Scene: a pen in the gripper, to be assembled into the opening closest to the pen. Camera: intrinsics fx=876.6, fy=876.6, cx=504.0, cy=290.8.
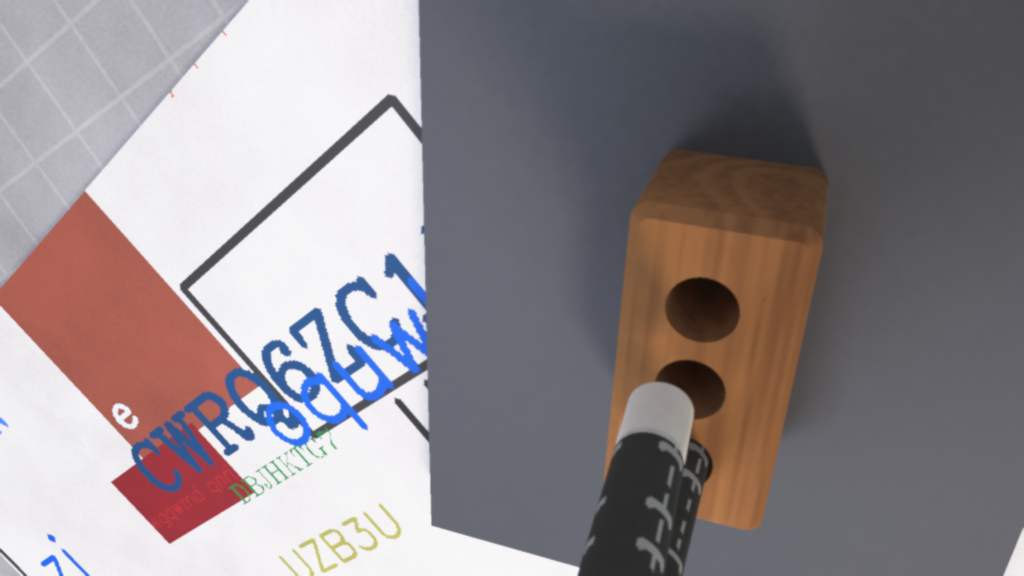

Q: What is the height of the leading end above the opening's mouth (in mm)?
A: 10.5

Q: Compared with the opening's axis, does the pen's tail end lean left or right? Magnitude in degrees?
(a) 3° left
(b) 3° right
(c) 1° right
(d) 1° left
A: b

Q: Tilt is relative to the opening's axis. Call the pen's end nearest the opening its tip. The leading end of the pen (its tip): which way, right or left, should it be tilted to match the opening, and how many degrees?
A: Right, 3°

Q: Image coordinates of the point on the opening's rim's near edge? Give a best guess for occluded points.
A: x=699, y=361

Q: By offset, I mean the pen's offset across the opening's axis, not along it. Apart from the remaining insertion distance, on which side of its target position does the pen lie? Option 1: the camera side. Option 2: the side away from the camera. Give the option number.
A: 1

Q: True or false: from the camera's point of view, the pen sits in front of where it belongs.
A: True

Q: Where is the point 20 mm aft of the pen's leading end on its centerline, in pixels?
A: x=639, y=496

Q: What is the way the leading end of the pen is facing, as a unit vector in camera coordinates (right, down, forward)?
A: [0.29, -0.48, 0.83]

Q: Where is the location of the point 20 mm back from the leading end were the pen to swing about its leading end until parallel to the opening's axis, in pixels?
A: x=631, y=491

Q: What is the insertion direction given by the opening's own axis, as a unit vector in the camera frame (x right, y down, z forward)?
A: [0.34, -0.45, 0.83]

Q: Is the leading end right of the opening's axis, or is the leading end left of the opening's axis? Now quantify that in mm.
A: 3.3 mm left

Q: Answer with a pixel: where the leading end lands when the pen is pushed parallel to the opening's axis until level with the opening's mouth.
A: x=674, y=368

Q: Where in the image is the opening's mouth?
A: x=689, y=390

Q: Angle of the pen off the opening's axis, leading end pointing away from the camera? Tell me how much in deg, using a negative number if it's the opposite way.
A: -1
